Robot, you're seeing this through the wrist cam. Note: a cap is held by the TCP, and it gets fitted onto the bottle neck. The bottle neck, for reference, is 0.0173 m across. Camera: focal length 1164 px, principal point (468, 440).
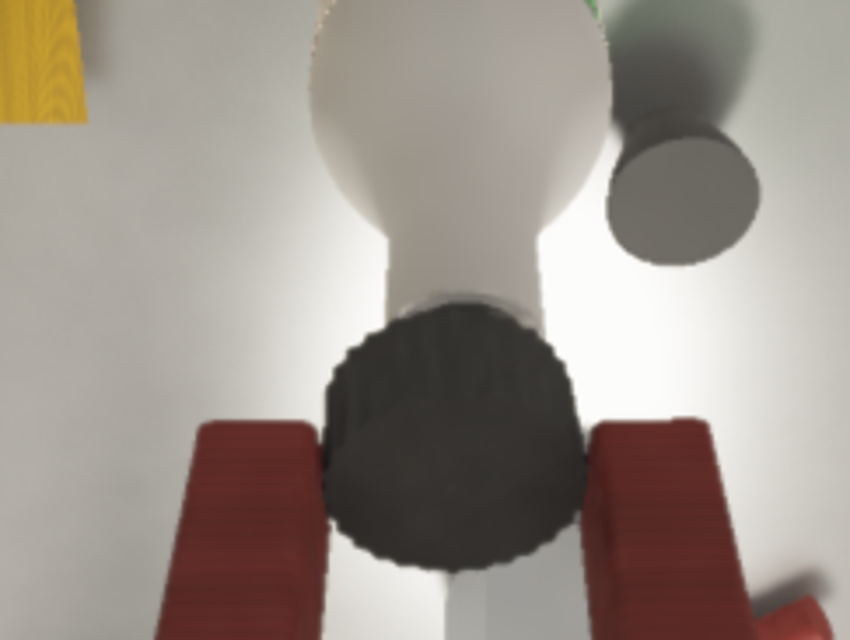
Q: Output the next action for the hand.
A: Tilt the cap's back end 2.9° left, pivoting on its leading end. Shift the cap 1.6 mm right and 1.9 mm farther from the camera. Then guide it straight on.
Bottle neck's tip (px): (464, 355)
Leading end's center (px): (449, 404)
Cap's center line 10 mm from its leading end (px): (455, 482)
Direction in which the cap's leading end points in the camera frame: [-0.06, -0.72, 0.69]

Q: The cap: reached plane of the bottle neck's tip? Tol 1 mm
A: No
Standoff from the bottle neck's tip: 9.2 mm
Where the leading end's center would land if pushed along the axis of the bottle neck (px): (449, 341)
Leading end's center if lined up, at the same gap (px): (465, 418)
